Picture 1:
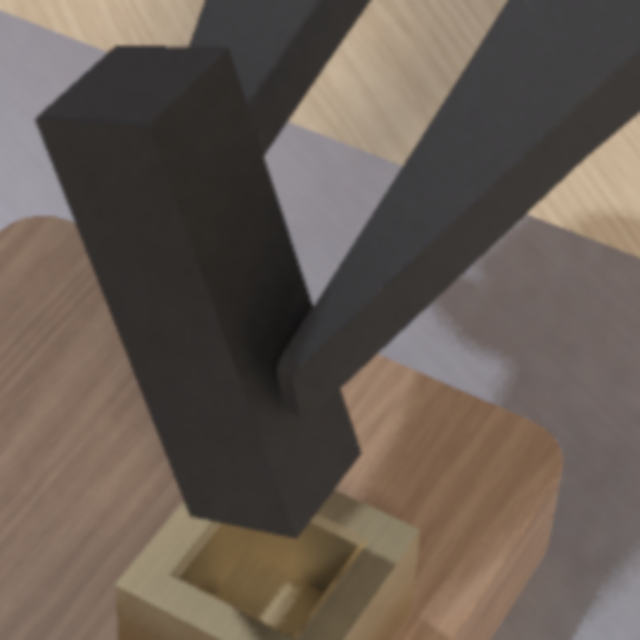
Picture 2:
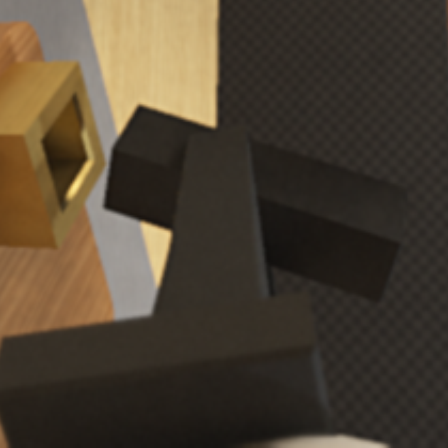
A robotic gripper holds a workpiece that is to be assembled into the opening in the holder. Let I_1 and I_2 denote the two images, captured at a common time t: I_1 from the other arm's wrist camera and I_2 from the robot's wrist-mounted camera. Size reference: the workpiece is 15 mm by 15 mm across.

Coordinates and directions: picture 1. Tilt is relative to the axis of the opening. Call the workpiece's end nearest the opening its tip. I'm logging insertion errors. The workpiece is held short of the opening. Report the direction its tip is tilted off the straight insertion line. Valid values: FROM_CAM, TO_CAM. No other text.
TO_CAM

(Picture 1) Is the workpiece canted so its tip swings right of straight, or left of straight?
Right

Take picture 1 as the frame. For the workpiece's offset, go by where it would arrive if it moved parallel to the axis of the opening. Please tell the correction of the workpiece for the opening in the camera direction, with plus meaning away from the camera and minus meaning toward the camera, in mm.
-1 mm
